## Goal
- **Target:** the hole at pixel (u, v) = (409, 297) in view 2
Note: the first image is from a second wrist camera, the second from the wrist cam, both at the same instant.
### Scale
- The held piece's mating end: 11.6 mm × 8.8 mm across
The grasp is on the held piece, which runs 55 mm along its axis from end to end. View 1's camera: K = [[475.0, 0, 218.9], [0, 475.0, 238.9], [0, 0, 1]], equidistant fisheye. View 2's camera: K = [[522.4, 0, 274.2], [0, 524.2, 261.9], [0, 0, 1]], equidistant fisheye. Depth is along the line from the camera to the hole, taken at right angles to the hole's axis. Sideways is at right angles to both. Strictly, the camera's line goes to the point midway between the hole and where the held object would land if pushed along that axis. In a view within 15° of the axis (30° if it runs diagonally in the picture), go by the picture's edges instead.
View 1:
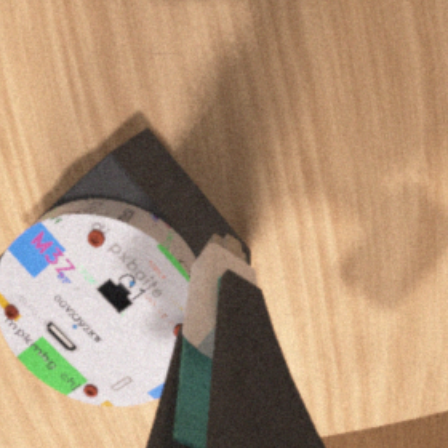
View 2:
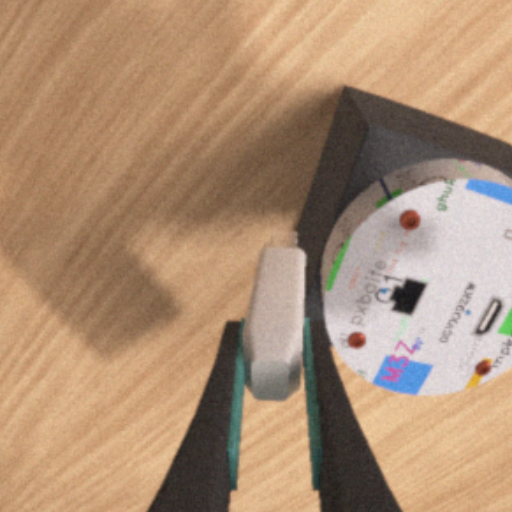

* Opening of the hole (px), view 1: (114, 296)
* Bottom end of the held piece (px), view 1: (223, 251)
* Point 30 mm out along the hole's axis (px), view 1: (90, 342)
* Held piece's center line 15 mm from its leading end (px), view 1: (223, 270)
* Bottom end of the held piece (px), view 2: (284, 249)
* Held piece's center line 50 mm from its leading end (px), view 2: (272, 364)
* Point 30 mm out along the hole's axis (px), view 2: (430, 358)
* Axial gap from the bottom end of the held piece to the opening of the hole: 6.4 mm
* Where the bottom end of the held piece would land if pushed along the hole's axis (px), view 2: (284, 239)
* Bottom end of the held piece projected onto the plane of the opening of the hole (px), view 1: (224, 243)

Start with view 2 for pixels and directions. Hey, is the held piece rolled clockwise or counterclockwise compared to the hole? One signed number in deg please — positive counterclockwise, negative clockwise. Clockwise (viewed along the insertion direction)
16

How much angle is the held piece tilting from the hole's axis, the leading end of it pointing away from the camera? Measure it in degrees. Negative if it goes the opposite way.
2

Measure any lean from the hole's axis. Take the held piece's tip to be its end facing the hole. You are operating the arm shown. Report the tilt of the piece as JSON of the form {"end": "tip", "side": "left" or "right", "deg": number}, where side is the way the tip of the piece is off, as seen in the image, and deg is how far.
{"end": "tip", "side": "right", "deg": 2}

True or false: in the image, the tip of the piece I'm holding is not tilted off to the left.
True

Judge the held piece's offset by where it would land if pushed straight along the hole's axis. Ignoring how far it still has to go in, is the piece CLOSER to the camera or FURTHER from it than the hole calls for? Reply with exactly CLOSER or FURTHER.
CLOSER
